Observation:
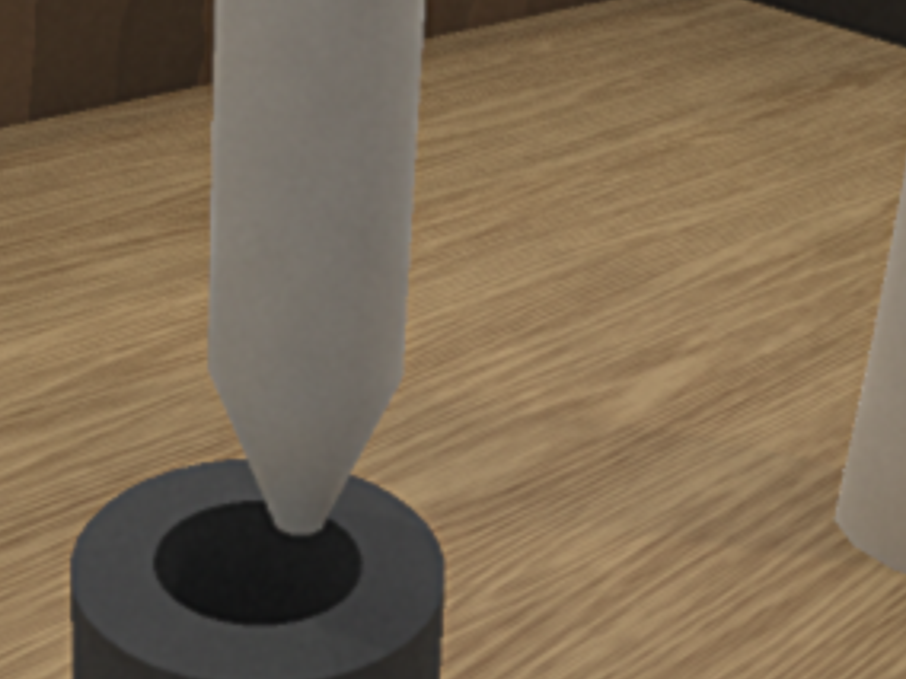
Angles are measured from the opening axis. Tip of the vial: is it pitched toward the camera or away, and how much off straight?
Toward, 2°

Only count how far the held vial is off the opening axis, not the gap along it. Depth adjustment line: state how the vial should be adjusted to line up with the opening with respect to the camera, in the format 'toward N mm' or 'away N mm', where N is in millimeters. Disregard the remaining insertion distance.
toward 1.8 mm

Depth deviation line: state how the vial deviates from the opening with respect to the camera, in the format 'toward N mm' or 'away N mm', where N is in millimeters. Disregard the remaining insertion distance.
away 1.8 mm

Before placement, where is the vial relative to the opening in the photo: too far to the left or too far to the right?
It's too far to the right.

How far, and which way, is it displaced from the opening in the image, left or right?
2.5 mm right

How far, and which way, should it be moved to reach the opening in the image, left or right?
2.5 mm left
